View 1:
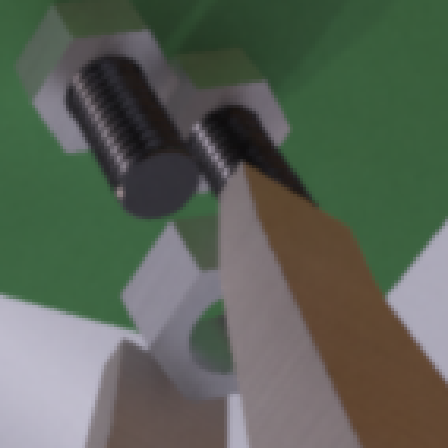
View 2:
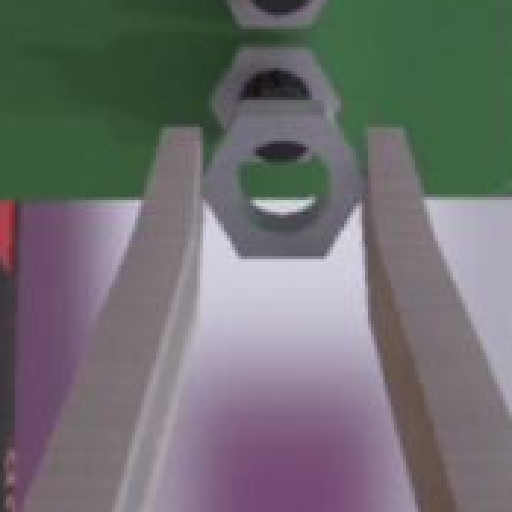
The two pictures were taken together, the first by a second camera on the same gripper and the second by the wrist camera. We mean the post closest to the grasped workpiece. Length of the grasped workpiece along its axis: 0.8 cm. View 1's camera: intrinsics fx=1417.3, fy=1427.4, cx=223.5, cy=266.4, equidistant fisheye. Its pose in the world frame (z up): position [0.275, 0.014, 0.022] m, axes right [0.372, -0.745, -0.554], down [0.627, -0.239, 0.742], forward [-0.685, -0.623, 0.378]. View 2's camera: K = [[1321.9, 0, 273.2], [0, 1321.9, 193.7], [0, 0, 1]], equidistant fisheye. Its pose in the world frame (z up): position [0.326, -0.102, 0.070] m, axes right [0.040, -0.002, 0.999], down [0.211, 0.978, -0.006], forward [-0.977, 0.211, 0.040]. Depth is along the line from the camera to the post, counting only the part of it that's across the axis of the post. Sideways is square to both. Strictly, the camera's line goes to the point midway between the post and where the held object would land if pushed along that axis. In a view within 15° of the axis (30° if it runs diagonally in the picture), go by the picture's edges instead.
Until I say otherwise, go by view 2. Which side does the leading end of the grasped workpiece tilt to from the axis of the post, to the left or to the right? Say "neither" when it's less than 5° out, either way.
neither
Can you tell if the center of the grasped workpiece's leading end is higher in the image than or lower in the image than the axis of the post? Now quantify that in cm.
Lower, 0.20 cm
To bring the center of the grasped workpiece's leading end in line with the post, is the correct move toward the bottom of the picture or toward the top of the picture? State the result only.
Up
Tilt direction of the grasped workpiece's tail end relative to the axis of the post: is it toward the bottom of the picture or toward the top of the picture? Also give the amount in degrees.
Down, 2.6°
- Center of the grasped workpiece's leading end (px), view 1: (208, 278)
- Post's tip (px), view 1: (160, 186)
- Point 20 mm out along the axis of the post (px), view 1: (229, 305)
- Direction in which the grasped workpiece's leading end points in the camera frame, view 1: [-0.36, -0.58, 0.73]
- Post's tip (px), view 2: (281, 126)
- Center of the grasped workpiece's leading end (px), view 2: (282, 168)
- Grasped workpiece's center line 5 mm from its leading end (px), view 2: (282, 179)
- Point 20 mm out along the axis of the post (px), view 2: (289, 155)
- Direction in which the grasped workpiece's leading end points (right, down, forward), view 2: [0.00, -0.26, 0.97]
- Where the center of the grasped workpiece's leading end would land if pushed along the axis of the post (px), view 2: (275, 142)
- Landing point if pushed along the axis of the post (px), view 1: (149, 176)
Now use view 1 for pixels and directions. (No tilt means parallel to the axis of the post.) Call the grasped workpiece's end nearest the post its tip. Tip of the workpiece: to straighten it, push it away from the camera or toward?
Toward
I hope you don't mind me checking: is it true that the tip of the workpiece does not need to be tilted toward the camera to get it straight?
No
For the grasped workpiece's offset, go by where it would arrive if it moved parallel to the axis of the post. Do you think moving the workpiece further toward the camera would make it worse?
Yes
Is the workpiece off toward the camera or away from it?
toward
